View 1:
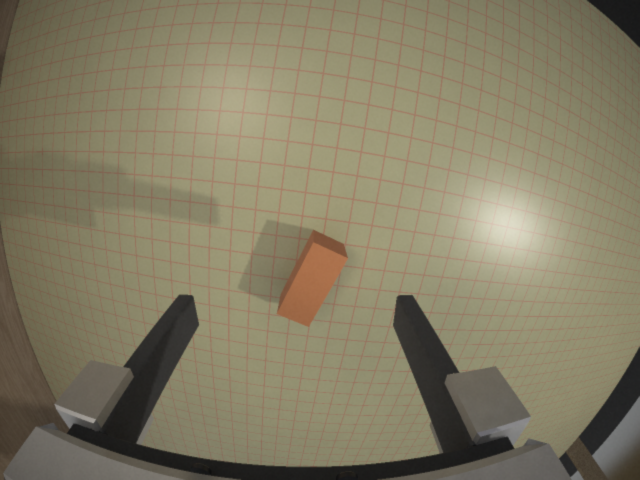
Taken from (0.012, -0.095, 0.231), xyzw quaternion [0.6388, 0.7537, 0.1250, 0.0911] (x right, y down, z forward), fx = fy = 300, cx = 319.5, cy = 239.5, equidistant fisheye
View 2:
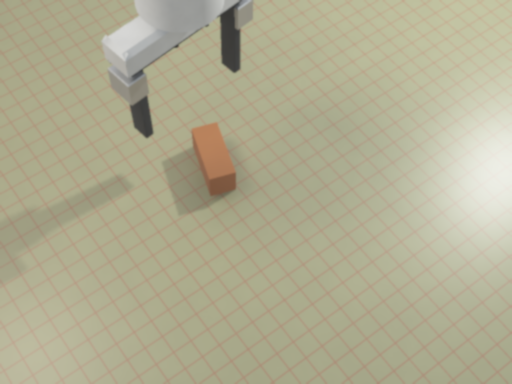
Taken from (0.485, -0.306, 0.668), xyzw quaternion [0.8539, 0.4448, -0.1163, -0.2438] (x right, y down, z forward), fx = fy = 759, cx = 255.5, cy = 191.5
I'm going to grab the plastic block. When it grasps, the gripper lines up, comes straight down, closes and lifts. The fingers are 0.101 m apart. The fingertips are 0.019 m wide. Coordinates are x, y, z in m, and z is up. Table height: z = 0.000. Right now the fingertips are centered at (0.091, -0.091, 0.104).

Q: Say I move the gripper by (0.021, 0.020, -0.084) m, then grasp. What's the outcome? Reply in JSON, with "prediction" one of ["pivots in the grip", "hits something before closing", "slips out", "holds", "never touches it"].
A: {"prediction": "holds"}

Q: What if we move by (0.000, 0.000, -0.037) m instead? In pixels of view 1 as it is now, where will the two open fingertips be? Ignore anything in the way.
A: (216, 280) and (379, 280)

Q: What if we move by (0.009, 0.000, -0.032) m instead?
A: (214, 295) and (377, 296)

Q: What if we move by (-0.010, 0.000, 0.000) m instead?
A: (196, 294) and (399, 294)

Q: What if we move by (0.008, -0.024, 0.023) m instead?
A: (138, 338) and (349, 348)
